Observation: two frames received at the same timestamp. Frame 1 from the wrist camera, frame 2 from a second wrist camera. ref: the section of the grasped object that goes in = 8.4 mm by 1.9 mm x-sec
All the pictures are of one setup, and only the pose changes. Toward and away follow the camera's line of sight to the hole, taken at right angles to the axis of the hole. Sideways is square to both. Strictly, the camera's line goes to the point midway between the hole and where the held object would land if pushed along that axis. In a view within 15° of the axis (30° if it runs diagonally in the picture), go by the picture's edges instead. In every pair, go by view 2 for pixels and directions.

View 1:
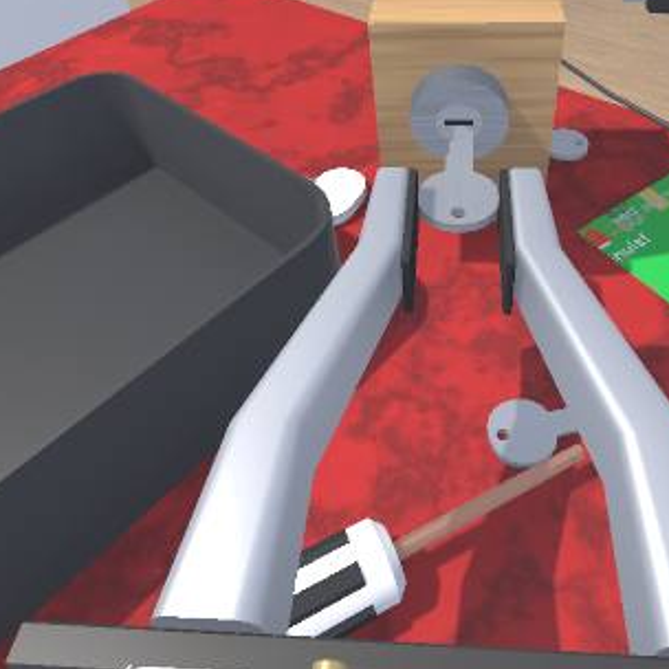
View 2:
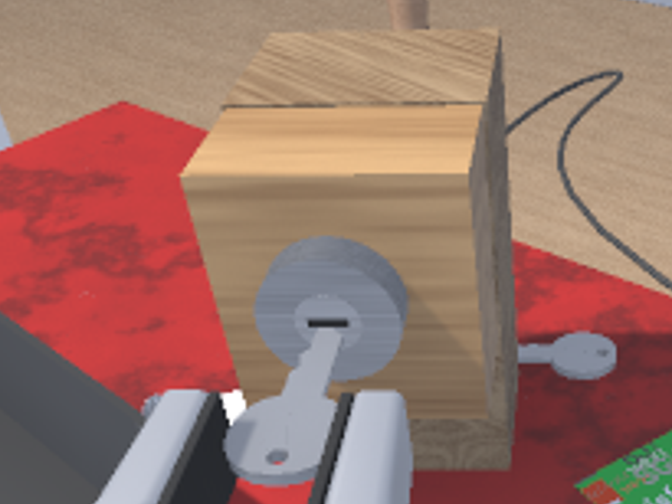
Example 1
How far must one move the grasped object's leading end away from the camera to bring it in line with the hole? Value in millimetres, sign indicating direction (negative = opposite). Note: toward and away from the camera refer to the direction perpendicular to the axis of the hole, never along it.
0.0

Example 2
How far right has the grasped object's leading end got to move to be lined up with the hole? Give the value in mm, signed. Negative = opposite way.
0.0

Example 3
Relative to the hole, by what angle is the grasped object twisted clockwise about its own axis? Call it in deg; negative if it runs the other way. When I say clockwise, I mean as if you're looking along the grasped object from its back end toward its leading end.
0

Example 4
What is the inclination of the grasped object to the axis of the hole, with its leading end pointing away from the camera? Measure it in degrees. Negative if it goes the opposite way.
0

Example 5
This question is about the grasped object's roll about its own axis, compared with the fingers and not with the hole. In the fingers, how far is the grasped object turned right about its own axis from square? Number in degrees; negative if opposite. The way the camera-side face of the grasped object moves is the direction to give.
0

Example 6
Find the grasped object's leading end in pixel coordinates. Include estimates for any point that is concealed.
(325, 330)

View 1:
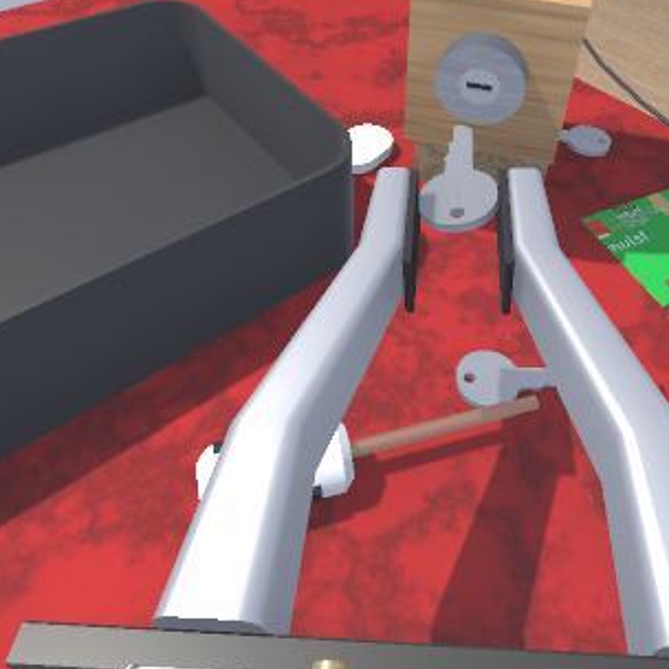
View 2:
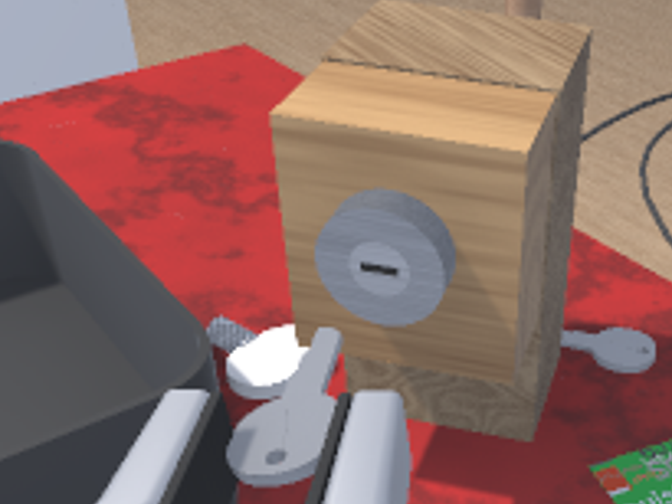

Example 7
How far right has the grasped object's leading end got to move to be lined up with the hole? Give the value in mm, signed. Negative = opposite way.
2.6

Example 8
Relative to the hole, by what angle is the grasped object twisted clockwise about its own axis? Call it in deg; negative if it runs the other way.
-15

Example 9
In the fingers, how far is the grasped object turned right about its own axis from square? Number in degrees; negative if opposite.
-10

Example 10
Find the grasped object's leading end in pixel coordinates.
(325, 330)

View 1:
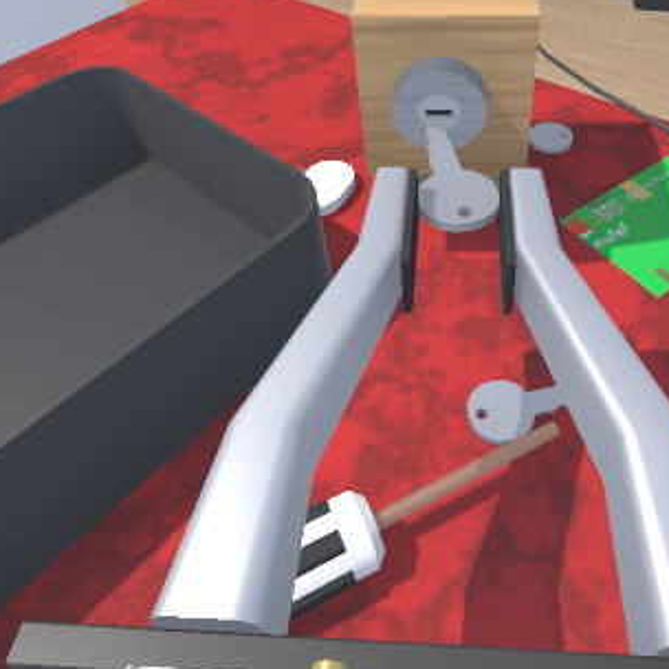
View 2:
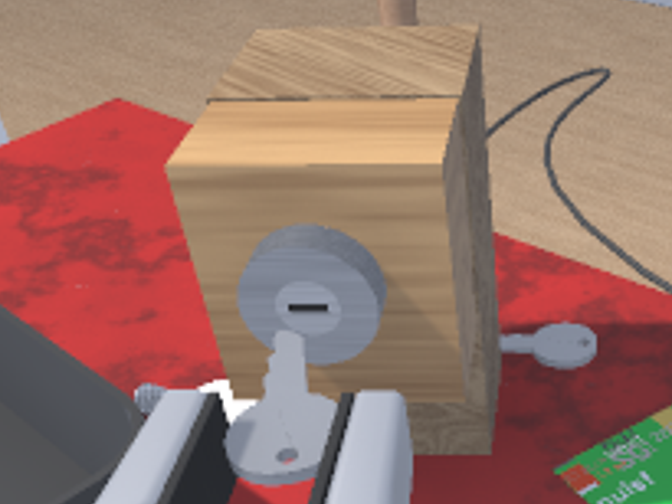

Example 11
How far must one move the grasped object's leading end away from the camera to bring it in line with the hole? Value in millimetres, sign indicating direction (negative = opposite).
0.2

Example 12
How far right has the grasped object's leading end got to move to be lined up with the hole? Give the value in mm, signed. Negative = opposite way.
3.1

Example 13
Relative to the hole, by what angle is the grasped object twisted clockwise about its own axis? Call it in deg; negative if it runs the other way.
0

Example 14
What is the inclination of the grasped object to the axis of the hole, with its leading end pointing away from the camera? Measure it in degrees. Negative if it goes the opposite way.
8

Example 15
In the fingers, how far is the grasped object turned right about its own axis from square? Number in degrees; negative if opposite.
0

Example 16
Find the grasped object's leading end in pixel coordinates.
(282, 334)

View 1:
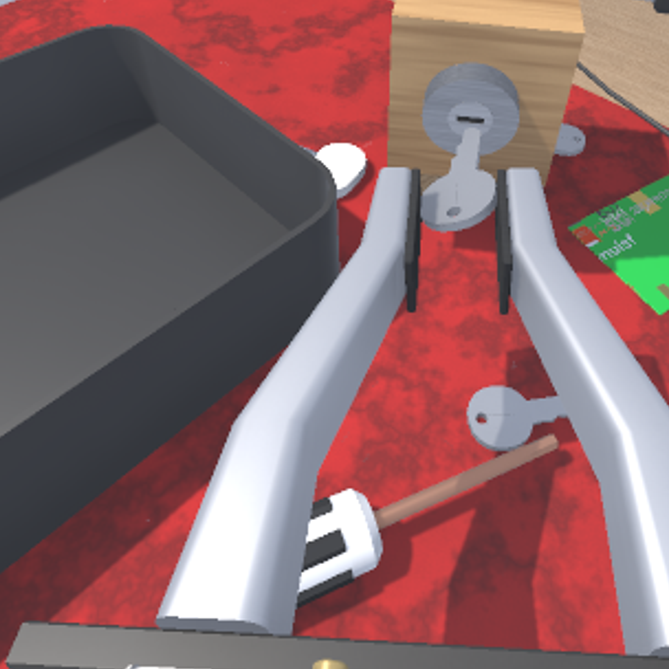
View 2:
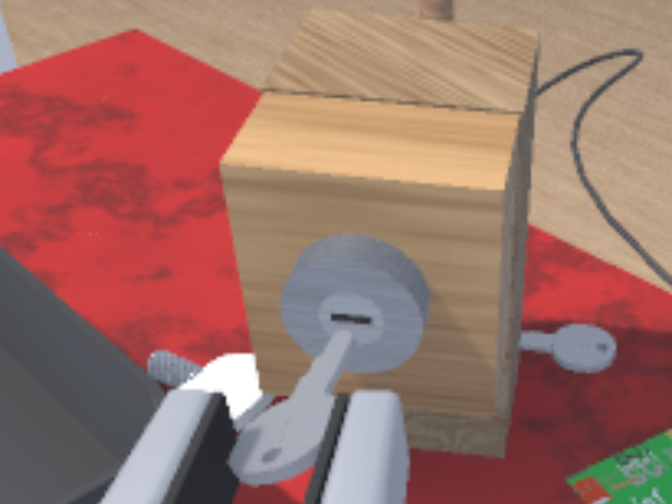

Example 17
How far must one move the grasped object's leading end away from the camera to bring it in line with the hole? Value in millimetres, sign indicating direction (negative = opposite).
1.8

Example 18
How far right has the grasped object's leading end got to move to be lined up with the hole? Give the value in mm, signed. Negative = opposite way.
0.7

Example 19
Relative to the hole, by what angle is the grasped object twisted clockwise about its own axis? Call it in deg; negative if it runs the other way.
-24

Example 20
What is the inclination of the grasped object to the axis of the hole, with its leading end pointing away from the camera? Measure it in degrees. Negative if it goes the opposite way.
3

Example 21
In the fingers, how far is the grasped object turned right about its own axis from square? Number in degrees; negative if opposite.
-19

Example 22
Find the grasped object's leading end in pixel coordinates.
(342, 334)

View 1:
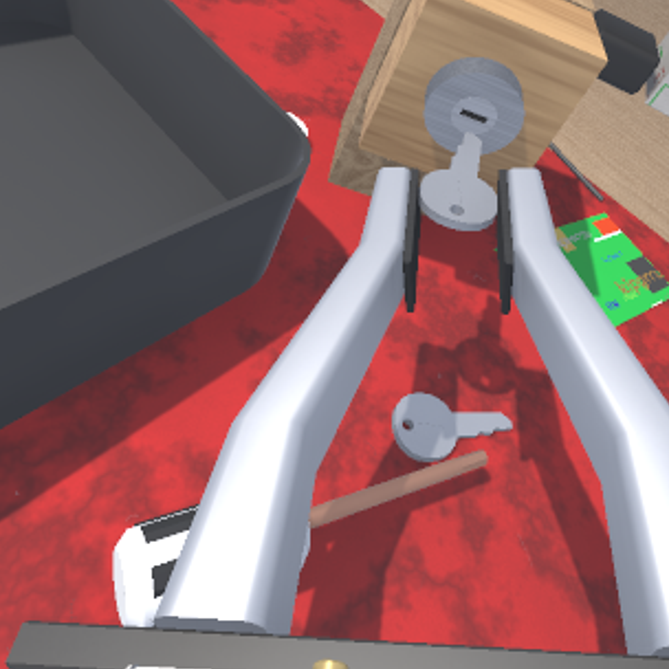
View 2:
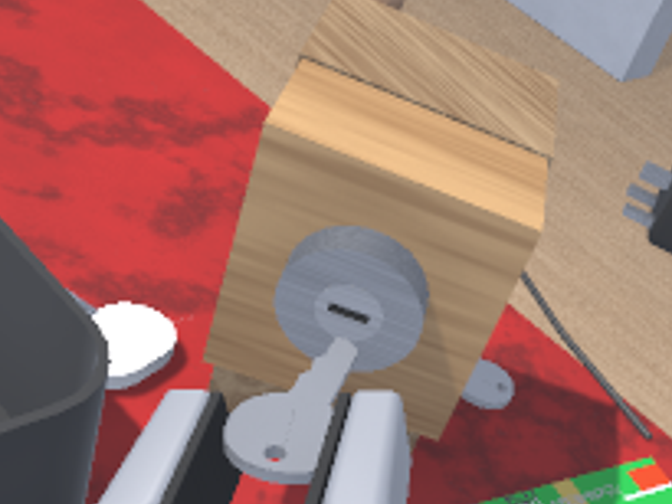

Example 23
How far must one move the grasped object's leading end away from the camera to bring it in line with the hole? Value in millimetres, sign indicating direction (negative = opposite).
-5.3

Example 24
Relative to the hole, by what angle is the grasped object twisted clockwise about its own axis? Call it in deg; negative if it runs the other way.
-11

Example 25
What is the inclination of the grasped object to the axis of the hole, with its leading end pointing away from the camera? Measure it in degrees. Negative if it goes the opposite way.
2

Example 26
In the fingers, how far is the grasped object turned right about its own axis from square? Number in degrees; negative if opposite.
14

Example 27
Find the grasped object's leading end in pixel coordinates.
(342, 341)

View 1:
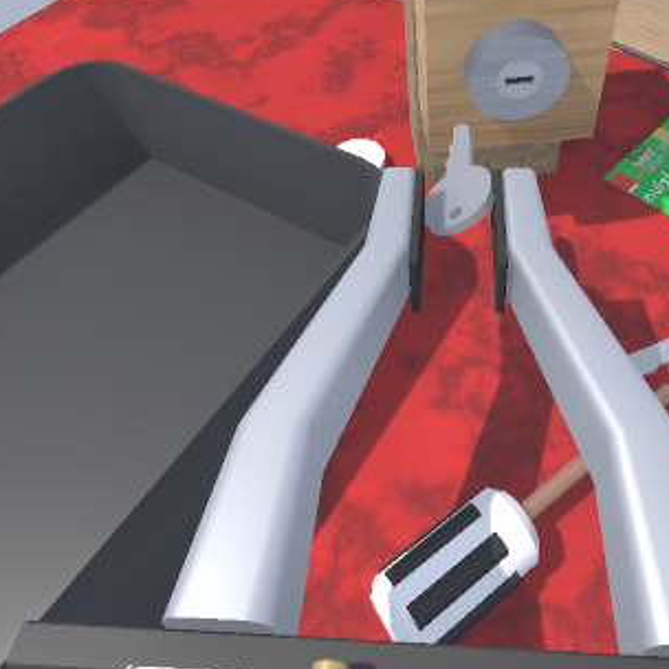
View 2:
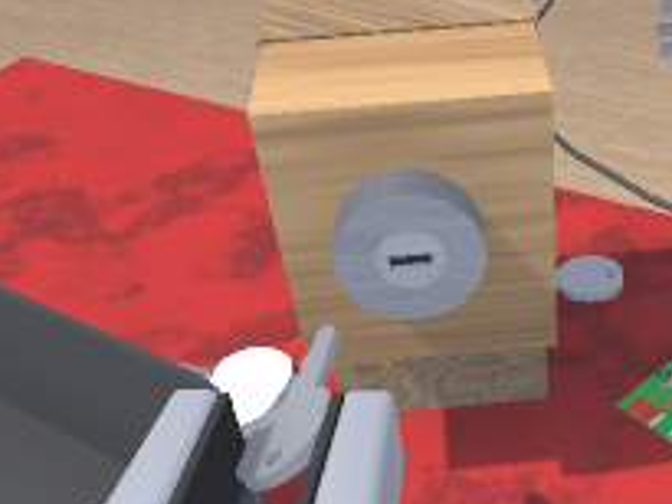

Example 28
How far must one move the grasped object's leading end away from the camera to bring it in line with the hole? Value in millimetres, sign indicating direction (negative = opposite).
-15.2

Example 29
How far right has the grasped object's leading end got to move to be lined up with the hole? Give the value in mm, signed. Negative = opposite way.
17.1

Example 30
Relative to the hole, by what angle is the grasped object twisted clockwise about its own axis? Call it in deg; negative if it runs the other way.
-32

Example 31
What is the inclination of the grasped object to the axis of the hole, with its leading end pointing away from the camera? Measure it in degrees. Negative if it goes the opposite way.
2

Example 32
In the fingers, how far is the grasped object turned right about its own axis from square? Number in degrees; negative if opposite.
-32

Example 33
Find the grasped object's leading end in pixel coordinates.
(325, 330)
